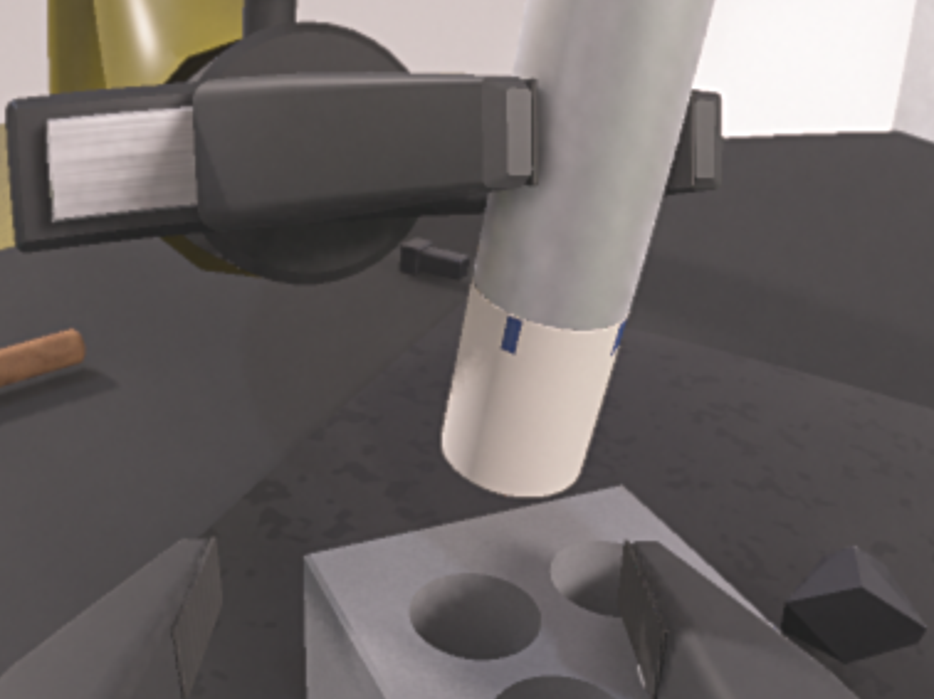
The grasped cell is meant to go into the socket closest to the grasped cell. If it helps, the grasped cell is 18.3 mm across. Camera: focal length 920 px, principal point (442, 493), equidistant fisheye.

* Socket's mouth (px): (475, 614)
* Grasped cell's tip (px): (511, 452)
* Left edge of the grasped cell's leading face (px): (441, 438)
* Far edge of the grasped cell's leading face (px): (516, 413)
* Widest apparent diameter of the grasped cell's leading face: 141 px
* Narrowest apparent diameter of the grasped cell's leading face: 84 px
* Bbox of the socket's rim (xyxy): [408, 573, 541, 660]
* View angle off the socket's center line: 50°
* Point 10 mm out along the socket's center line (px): (482, 558)
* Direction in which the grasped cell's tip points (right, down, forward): [-0.15, 0.75, 0.64]
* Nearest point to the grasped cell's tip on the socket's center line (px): (494, 463)
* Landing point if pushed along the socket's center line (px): (491, 601)
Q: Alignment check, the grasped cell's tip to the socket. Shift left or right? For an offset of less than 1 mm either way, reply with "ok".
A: Left
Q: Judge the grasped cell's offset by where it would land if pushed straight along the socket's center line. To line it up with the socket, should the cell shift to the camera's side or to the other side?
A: the camera's side
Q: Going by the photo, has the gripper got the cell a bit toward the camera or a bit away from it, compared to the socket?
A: A bit away from the camera, 3.3 mm.
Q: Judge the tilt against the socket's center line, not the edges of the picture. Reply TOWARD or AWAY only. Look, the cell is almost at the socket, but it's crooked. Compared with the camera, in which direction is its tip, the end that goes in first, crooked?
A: AWAY
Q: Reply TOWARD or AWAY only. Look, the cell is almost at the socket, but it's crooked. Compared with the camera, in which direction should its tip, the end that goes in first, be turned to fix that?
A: TOWARD
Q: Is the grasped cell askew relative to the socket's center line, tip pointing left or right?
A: Left
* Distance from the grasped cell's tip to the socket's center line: 3.9 mm
